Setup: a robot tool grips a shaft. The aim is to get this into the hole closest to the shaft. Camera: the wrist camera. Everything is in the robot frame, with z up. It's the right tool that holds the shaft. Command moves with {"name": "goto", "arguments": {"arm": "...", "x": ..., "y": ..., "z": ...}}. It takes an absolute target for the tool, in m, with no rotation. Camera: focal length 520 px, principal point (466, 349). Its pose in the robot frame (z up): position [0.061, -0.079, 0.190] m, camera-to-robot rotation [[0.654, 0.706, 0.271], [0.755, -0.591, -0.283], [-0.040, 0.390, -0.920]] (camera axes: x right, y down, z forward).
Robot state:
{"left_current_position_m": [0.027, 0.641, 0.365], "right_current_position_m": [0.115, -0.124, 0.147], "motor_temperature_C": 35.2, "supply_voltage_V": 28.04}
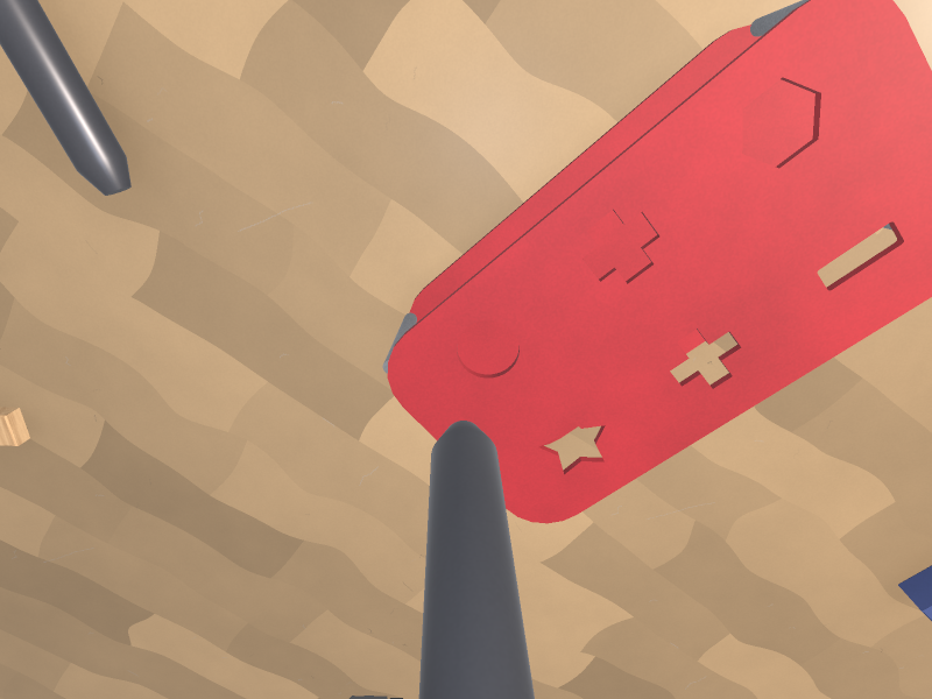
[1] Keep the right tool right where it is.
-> {"name": "goto", "arguments": {"arm": "right", "x": 0.115, "y": -0.124, "z": 0.147}}
